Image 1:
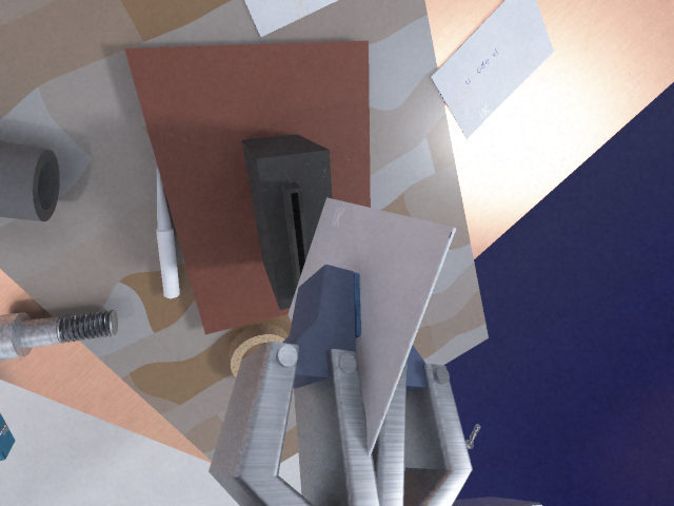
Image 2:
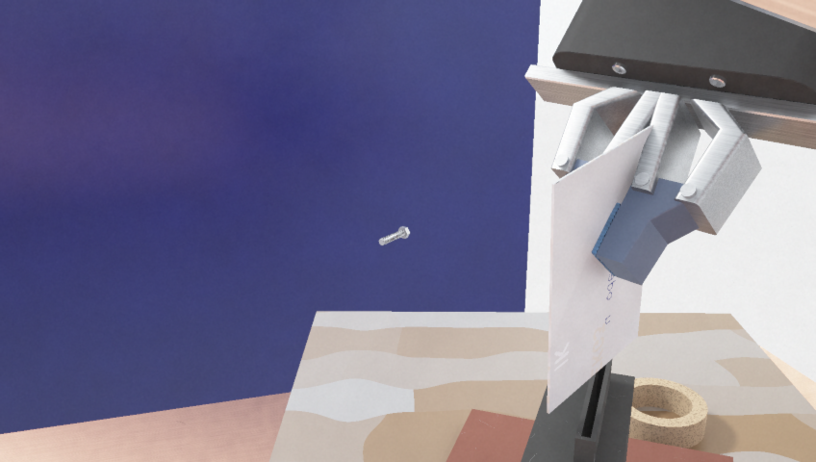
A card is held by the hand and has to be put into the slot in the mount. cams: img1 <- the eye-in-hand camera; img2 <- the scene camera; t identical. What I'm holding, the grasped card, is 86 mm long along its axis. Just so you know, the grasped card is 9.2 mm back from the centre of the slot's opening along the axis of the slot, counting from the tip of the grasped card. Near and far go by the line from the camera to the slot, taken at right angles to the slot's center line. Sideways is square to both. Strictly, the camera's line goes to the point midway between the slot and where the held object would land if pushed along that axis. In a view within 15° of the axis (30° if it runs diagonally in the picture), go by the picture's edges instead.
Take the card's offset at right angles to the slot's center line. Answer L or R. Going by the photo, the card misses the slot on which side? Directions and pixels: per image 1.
R

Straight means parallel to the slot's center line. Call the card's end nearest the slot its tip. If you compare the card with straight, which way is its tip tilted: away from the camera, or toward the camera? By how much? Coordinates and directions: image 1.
Away from the camera, 11 degrees

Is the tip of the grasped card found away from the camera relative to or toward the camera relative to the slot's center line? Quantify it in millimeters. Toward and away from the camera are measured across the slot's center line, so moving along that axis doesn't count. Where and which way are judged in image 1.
Toward, 1 mm

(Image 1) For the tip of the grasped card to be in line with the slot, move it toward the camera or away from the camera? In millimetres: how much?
Away, 1 mm

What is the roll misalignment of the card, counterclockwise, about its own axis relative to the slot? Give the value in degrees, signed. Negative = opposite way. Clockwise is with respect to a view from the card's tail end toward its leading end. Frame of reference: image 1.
-27
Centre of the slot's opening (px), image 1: (301, 252)
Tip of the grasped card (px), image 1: (307, 257)
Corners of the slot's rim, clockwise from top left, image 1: (290, 193), (297, 192), (309, 302), (303, 304)
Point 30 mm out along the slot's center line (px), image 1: (320, 284)
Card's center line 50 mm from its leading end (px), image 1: (347, 295)
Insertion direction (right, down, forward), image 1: [-0.33, -0.41, 0.85]
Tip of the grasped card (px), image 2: (594, 372)
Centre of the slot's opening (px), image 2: (595, 393)
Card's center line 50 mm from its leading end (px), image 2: (602, 253)
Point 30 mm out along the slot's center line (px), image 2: (602, 317)
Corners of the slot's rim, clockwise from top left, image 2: (599, 356), (607, 358), (590, 437), (581, 436)
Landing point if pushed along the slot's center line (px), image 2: (592, 395)
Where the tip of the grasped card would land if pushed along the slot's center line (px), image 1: (302, 249)

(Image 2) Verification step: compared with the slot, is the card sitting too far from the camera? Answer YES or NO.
NO

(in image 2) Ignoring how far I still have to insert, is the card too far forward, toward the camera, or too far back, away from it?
It's too far forward.
